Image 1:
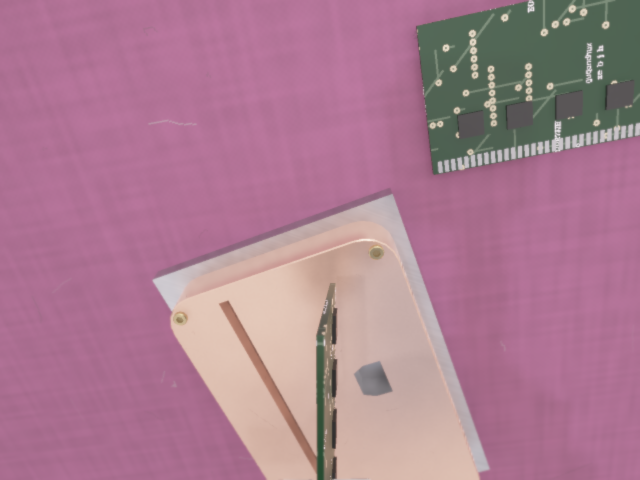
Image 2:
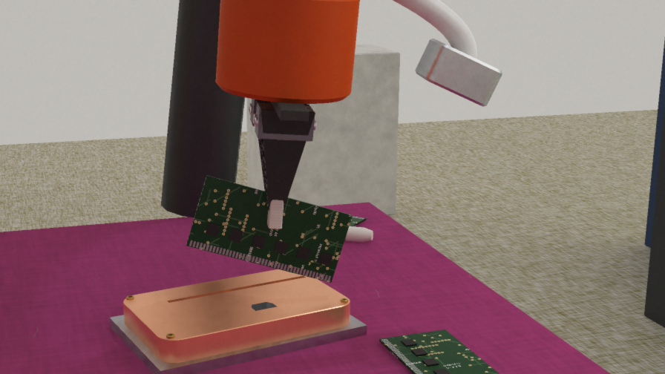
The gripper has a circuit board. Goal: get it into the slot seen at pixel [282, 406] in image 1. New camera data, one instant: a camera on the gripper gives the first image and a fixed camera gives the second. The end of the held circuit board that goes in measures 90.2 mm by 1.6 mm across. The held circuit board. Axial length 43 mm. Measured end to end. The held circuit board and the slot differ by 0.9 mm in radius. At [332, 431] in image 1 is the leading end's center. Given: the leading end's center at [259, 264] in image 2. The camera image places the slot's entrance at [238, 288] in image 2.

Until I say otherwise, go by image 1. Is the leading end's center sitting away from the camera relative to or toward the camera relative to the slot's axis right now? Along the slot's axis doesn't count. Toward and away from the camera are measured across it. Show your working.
Image 1: leading end at [332, 431], slot at [282, 406]
Image 2: leading end at [259, 264], slot at [238, 288]
Let g be the gap along the axis, d the offset away from image 1's camera, and s the offset to the right in image 1
s ≈ 16.4 mm
In image 1 it looks 5.5 mm out along the axis: 0.71 g + 0.7 d - 0.05 s = 5.5
In image 2 it looks 12.6 mm across the axis (right is positive): -1.0 d = 12.6
Solving: g = 21.3 mm, d = -12.6 mm
Answer: Toward
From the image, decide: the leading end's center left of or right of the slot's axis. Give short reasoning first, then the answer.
Leading end at [332, 431], slot at [282, 406]
Gap along the axis ≈ 21.2 mm
Pushed straight in, it lands at [332, 381]
Its miss has a component of 47.8 px right
Scale that way ≈ 2.92 px/mm
Offset = 47.8 / 2.92 = 16.4 mm
Answer: Right
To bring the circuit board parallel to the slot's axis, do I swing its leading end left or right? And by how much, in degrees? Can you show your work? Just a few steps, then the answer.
Leading end at [332, 431]
10 mm back along its center line: [330, 452]
If it were straight, that would be at [332, 461]
The difference has a component of 3.0 px left
At about 3.63 px/mm, that's 3.0 / 3.63 = 0.8 mm
Its back end leans asin(0.8 / 10) = 5° that way, so its leading end points right
Answer: Left, 5 degrees
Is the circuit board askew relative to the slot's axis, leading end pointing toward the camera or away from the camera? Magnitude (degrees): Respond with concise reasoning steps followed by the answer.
Leading end at [332, 431]
10 mm back along its center line: [330, 452]
If it were straight, that would be at [332, 461]
The difference has a component of 7.5 px toward the camera
At about 2.58 px/mm, that's 7.5 / 2.58 = 2.9 mm
Its back end leans asin(2.9 / 10) = 17° that way, so its leading end points away from the camera
Answer: Away, 17 degrees
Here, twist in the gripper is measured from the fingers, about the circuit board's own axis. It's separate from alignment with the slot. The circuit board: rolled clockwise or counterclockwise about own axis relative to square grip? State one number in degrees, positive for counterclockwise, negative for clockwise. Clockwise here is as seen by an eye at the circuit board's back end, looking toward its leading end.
-1
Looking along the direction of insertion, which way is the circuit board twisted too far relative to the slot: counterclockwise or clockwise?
clockwise
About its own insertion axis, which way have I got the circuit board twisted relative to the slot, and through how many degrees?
Clockwise, through 21 degrees.
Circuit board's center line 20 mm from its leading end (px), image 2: [269, 232]
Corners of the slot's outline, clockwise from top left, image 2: [167, 300], [302, 275], [305, 277], [169, 302]
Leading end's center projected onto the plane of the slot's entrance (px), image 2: [260, 297]
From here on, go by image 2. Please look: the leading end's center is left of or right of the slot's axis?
Right
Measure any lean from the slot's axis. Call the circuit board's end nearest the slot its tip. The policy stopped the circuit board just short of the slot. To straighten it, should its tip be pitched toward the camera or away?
Its tip should be pitched away from the camera.
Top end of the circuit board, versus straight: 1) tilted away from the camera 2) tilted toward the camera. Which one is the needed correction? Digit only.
2
